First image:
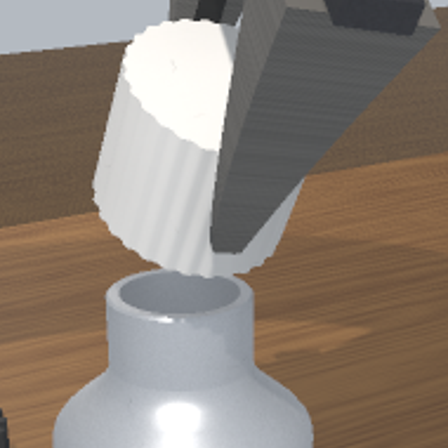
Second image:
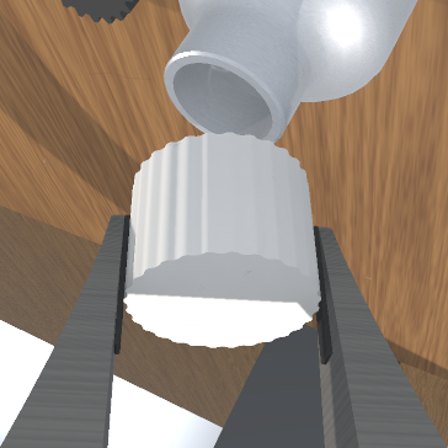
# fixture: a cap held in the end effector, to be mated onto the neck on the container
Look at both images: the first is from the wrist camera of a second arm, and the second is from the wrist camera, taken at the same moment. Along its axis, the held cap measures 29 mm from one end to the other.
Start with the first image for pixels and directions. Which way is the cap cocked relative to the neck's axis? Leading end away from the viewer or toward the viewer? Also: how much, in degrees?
24° away
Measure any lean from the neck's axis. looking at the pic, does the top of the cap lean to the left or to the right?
right
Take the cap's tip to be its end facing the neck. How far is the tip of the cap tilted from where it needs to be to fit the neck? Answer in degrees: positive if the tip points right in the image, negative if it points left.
-15°
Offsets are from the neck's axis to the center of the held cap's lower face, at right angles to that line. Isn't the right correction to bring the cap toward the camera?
No
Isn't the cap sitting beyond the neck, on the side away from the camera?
No
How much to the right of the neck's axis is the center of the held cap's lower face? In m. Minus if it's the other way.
+0.002
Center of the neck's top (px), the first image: (179, 291)
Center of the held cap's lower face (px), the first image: (188, 207)
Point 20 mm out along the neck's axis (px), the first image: (177, 201)
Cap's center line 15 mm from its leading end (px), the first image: (207, 148)
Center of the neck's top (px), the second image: (221, 104)
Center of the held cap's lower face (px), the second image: (220, 191)
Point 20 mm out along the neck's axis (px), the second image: (183, 166)
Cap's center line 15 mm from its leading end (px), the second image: (220, 246)
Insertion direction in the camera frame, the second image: [0.47, -0.78, 0.41]
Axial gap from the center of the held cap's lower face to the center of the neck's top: 0.022 m
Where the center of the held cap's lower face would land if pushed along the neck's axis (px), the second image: (260, 122)
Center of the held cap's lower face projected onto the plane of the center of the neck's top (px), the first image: (190, 308)
